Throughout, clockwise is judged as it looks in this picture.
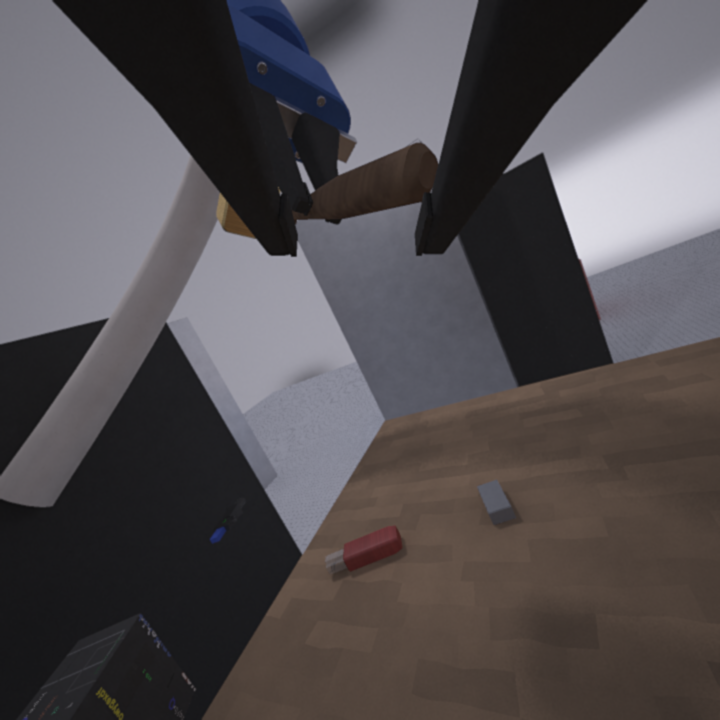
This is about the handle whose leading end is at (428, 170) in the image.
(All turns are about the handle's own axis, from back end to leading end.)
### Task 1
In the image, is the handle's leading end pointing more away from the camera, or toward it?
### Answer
toward
